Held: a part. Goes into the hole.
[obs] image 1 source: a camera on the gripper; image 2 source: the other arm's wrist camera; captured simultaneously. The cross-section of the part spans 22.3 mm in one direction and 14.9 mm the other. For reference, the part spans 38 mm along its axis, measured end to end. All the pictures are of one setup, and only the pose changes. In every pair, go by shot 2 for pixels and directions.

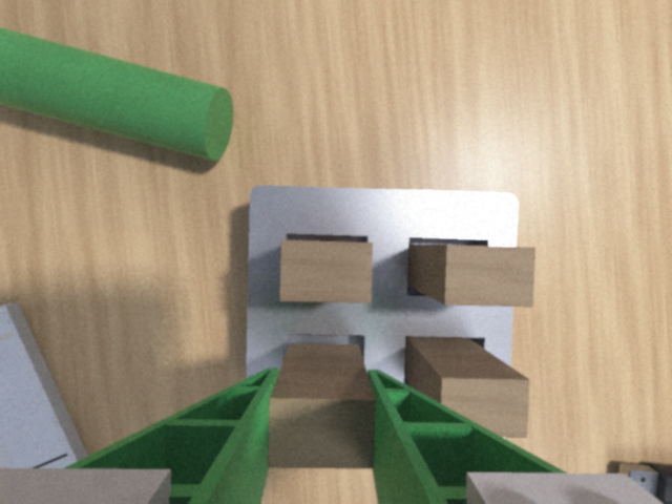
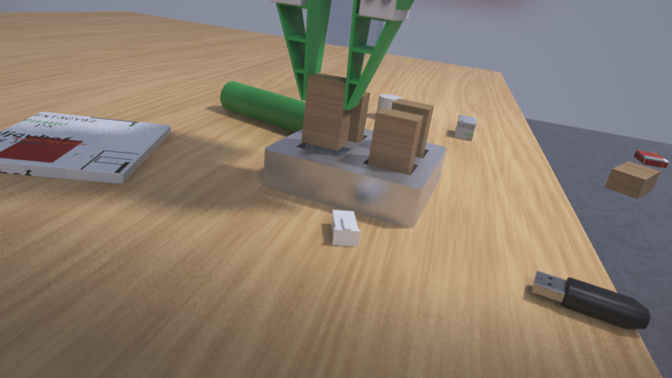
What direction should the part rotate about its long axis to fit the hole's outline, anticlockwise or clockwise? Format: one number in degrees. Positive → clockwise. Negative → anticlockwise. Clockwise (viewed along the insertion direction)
0

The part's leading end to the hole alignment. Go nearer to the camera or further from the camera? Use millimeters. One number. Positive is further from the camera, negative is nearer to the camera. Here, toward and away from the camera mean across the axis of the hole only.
0.0

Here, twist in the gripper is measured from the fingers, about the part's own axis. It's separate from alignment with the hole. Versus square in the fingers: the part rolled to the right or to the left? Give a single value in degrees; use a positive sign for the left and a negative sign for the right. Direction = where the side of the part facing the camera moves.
0
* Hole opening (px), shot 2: [323, 147]
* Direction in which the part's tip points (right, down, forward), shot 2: [-0.13, 0.91, 0.39]

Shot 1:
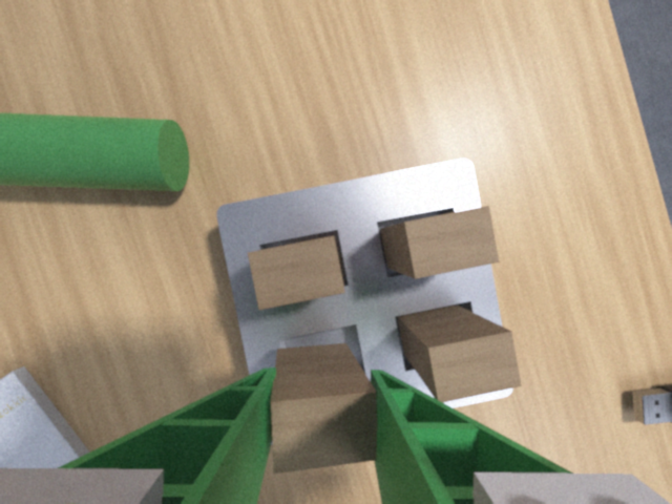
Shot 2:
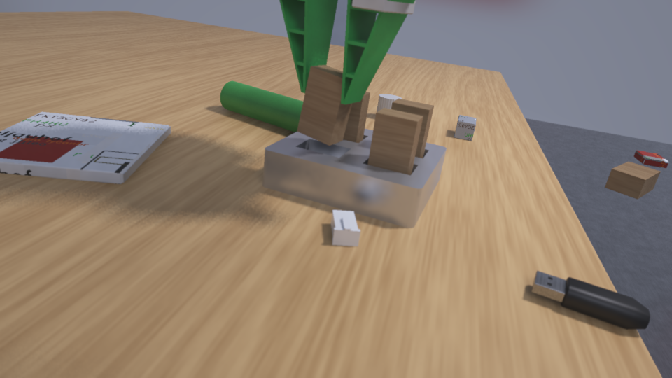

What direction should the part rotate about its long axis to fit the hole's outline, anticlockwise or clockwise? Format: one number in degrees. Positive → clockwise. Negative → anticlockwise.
-9

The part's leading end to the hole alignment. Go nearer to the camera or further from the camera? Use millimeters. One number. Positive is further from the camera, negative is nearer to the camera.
-1.2

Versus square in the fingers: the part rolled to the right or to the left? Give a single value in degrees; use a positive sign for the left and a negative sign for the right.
-4
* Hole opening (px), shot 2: [323, 147]
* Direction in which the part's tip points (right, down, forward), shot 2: [-0.24, 0.87, 0.42]

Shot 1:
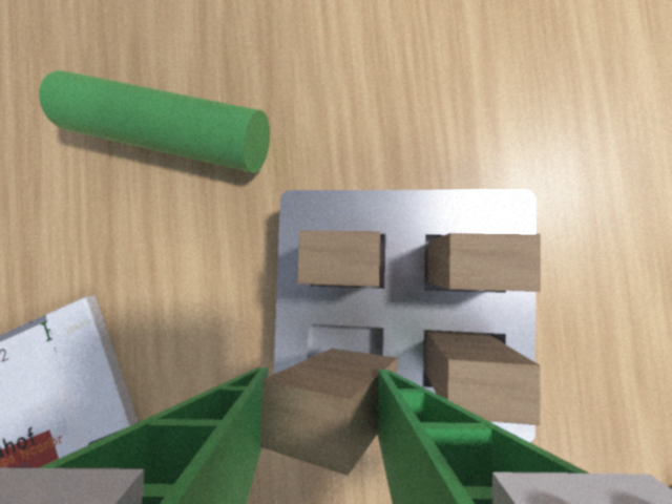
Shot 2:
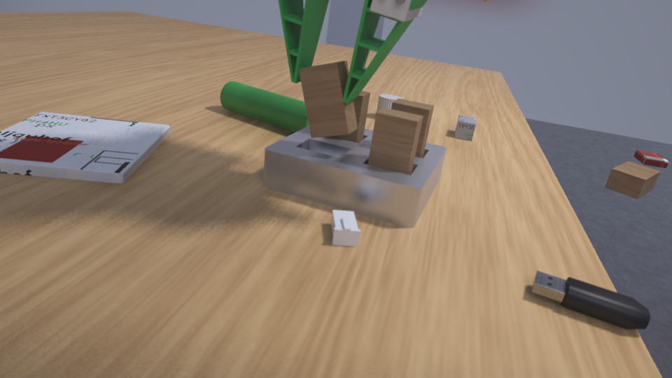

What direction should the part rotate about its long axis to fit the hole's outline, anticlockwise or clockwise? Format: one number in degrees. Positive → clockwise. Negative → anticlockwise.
0

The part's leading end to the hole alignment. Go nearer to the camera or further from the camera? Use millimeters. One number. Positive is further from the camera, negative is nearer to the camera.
+6.1

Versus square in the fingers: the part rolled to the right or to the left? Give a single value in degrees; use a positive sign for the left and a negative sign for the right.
+1
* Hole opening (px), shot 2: [323, 147]
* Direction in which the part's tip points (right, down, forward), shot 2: [0.16, 0.95, 0.27]

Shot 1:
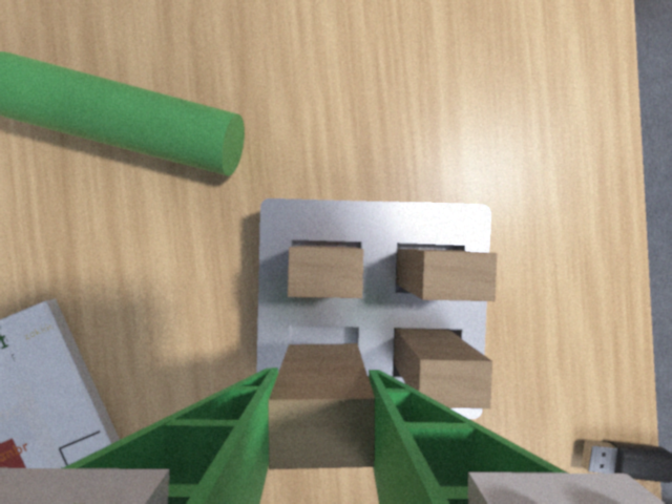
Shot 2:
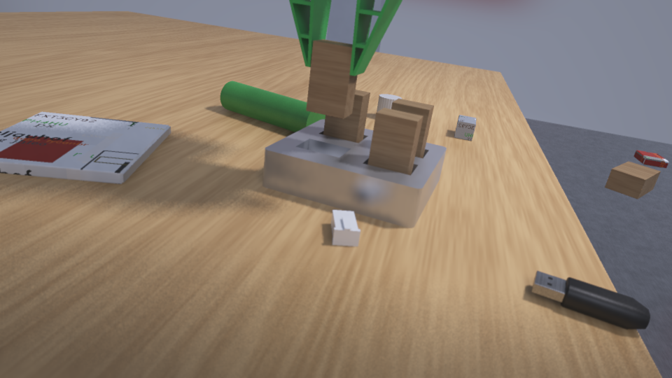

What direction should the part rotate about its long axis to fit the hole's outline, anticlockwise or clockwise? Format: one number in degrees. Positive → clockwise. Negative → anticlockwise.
+2

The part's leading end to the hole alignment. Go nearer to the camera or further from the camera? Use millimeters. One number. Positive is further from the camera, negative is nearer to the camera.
-1.8

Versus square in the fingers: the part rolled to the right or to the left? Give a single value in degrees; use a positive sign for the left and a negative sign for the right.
-2
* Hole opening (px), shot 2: [323, 147]
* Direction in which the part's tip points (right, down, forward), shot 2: [-0.13, 0.91, 0.39]
